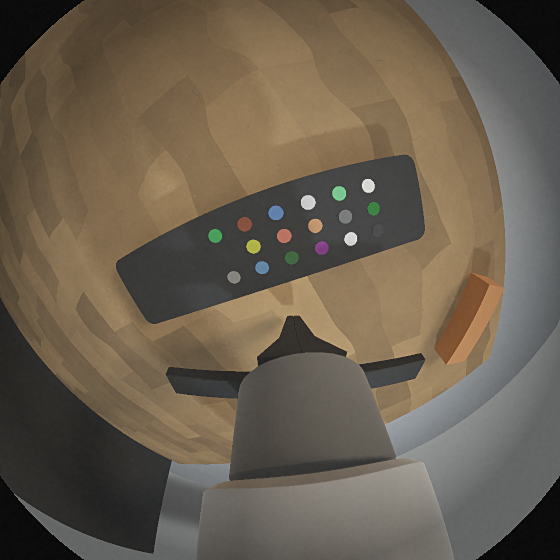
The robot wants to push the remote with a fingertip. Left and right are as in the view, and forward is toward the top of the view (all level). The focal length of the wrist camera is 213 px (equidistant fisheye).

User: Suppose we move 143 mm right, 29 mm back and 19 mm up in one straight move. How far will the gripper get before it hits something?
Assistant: All the way
